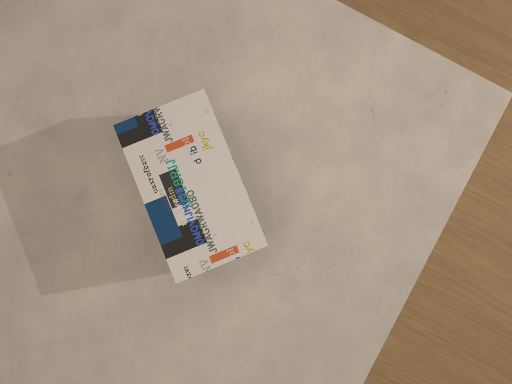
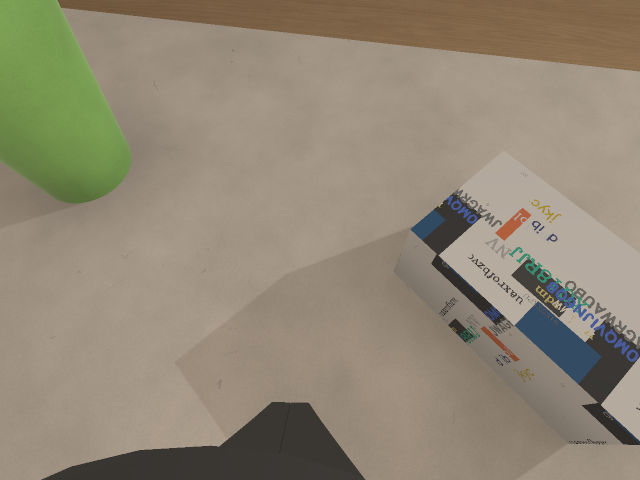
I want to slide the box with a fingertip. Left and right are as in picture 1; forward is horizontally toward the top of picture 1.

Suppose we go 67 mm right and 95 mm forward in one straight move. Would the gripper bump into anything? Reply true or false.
false
